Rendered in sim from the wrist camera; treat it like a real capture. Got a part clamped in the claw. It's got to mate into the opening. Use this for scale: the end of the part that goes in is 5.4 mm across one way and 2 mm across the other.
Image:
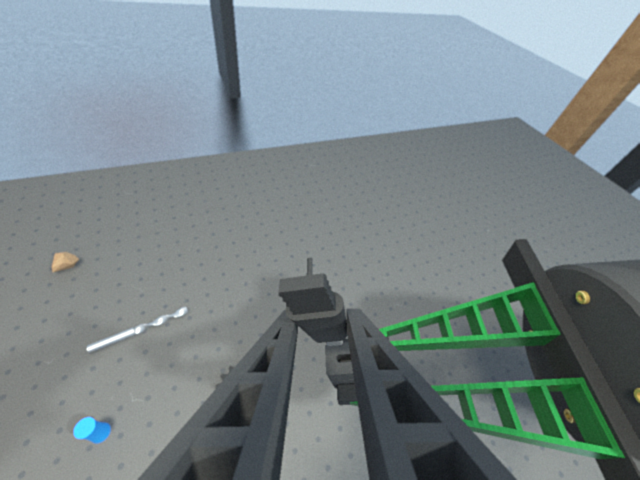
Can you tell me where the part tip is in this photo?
(334, 342)
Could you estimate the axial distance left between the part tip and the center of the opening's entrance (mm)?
14.1 mm
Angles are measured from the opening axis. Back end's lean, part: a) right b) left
b
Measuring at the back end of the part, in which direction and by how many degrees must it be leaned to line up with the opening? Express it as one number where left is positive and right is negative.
-4°
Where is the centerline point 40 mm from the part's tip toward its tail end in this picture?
(302, 284)
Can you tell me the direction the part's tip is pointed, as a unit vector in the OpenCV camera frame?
[0.22, 0.61, 0.76]
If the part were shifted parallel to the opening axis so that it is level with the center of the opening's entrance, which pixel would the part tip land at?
(339, 355)
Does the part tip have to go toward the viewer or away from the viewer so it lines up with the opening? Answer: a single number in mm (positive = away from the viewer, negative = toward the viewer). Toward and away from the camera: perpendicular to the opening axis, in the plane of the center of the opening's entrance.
-1.6
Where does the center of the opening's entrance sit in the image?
(344, 357)
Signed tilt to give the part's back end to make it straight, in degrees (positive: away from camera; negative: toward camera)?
-2°
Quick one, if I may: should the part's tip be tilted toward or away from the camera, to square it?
Away
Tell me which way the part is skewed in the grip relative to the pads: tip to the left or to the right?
right
